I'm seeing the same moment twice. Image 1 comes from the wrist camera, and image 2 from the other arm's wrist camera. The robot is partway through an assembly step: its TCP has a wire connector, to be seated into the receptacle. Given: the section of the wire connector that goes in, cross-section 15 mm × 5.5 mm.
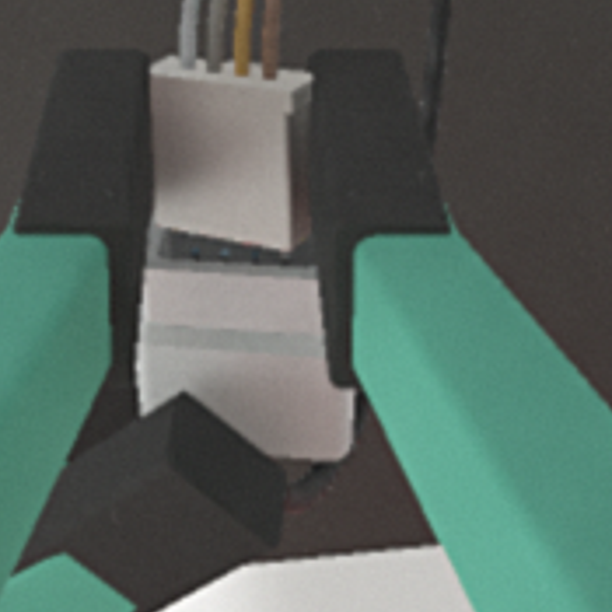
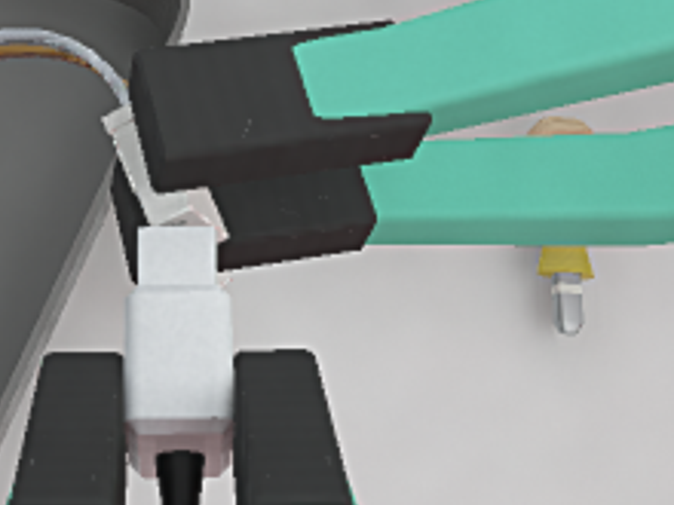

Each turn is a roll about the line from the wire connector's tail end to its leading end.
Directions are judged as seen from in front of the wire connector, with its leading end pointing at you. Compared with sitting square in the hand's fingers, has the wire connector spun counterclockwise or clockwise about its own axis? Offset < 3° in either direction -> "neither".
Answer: counterclockwise
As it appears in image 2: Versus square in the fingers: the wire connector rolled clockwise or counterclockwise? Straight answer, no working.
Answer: counterclockwise
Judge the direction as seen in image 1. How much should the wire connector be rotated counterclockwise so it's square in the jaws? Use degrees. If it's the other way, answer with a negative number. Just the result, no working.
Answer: 30
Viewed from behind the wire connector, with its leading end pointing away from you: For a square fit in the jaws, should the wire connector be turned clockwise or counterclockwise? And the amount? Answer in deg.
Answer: 30° counterclockwise
